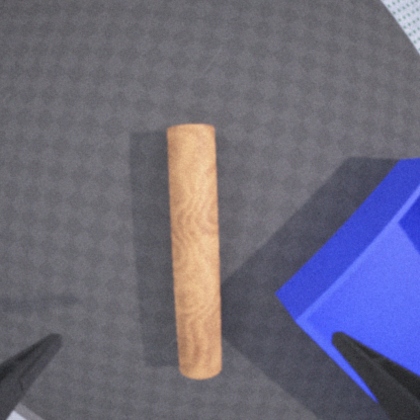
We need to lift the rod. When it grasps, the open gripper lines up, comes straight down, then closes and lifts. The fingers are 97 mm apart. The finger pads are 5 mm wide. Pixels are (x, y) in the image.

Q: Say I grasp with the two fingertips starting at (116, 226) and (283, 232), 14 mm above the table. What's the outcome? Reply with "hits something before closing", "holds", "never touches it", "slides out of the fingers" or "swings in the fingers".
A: holds
